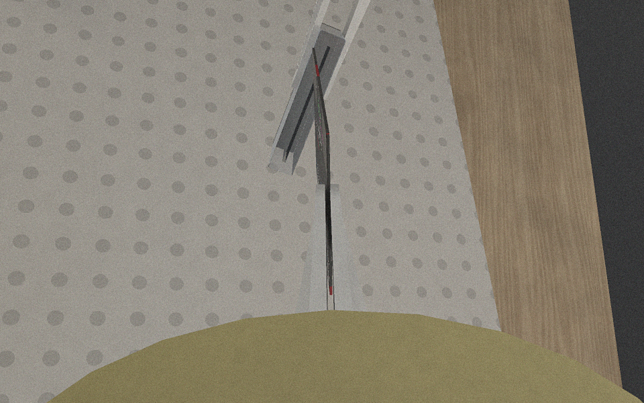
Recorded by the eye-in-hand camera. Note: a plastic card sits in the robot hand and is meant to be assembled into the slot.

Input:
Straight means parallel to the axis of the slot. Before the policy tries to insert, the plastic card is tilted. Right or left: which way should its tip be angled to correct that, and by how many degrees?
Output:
Right, 2 degrees
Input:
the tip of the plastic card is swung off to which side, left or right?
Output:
left
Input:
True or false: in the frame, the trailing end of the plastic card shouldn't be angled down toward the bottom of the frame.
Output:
True
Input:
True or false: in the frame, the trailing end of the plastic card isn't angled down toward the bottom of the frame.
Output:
False
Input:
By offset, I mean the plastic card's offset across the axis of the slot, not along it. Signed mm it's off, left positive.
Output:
-4.1 mm
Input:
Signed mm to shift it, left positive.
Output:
4.1 mm
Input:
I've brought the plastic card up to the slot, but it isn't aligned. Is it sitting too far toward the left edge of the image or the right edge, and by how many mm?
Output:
The right edge, 4.1 mm
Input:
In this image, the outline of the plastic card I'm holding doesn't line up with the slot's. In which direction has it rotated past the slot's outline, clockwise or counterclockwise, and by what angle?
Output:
Counterclockwise, 23°.
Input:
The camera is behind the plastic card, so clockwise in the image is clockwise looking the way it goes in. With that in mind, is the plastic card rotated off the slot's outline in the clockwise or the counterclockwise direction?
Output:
It's rotated off in the counterclockwise direction.
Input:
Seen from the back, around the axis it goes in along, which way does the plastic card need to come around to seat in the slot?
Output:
Clockwise
